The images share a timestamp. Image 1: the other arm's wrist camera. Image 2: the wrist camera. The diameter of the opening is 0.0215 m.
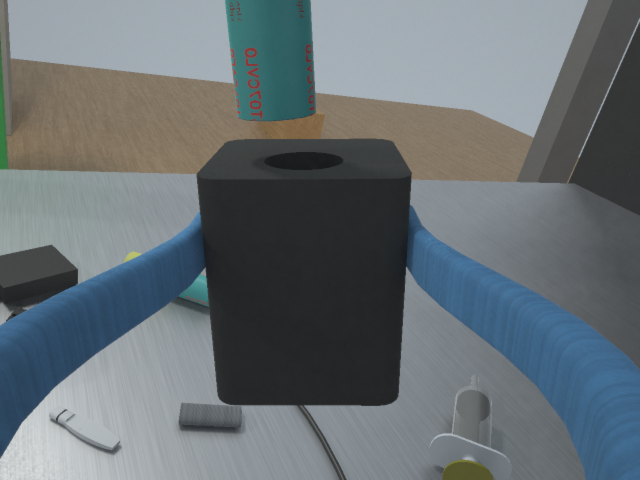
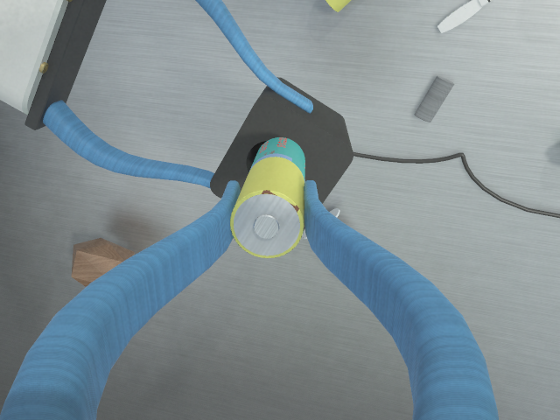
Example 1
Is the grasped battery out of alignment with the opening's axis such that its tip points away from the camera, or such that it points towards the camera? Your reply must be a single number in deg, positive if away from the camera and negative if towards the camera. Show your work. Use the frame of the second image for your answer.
If it were straight, the grasped battery would be seen about 18° from end-on
It's seen about 15° from end-on
Its rear end leans 18 - 15 = 3° towards the camera, so its tip points away from the camera
Final answer: 3
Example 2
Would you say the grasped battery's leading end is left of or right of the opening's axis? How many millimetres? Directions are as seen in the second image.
Right, 4.3 mm
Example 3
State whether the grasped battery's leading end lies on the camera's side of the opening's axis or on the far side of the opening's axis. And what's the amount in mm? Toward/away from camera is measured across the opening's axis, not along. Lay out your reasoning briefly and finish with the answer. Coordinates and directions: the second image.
The second image: tip at [280, 161], opening at [269, 163]
The first image: tip at [277, 115], opening at [303, 160]
Let g be the gap along the axis, d the offset away from the second image's camera, and s the offset to the right in the second image
s ≈ 4.3 mm
In the second image it looks -2.3 mm out along the axis: 0.31 g + 0.95 d - 0.03 s = -2.3
In the first image it looks 11.9 mm out along the axis: 0.97 g + 0.05 d + 0.22 s = 11.9
Solving: g = 11.6 mm, d = -6.1 mm
Final answer: Camera's side, 6.1 mm
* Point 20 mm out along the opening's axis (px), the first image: [302, 83]
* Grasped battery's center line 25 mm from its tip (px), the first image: [269, 13]
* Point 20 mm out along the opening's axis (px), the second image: [265, 178]
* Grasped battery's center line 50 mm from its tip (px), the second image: [271, 201]
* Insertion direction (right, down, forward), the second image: [0.07, -0.39, 0.92]
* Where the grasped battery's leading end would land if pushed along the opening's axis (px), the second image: [282, 153]
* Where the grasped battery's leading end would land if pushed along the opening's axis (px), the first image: [278, 158]
